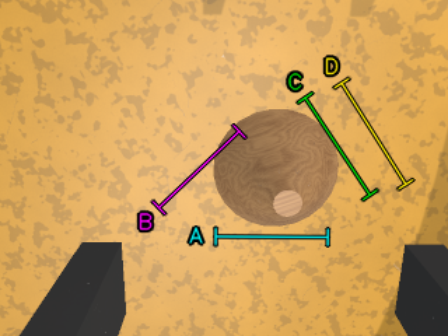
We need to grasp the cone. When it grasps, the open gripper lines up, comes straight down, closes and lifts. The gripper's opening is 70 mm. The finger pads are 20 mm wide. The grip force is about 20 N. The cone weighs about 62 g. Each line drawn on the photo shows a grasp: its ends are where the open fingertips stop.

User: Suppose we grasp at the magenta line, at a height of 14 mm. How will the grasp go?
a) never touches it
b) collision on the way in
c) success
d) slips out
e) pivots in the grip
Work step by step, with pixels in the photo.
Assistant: Open fingertips: [158, 207] and [239, 131]
Way in: a finger hits the cone at [251, 144].
Answer: b
